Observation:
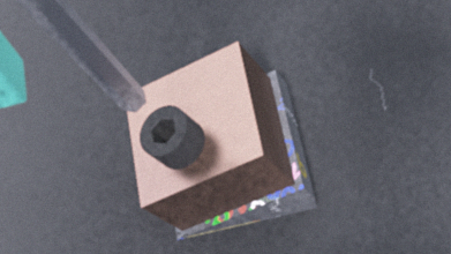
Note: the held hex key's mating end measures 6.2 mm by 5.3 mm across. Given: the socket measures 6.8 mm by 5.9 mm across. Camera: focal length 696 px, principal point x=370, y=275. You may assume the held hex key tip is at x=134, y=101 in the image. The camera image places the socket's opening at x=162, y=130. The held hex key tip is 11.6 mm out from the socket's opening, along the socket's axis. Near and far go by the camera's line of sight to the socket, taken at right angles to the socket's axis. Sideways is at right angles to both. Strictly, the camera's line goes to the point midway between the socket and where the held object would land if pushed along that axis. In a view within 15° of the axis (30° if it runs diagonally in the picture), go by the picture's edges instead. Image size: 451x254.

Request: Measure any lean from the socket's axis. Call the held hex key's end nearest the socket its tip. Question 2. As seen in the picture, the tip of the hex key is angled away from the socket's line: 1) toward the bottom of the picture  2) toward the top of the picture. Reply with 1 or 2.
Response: 1

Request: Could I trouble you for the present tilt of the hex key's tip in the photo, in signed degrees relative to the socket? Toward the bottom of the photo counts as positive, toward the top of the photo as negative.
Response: +7°

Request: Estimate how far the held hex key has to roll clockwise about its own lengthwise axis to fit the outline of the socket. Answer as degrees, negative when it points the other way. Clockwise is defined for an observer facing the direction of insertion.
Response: 1

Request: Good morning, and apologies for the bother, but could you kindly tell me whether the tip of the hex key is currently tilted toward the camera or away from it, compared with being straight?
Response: Away

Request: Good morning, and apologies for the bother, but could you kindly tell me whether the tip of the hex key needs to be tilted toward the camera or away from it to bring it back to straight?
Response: Toward

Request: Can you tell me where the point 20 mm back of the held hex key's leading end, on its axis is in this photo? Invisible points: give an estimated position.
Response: x=83, y=45

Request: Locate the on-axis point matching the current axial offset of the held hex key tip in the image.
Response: x=130, y=105

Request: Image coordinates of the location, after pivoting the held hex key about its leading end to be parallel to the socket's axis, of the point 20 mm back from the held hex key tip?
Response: x=66, y=48

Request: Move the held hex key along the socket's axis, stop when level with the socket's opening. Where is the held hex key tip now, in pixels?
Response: x=167, y=126
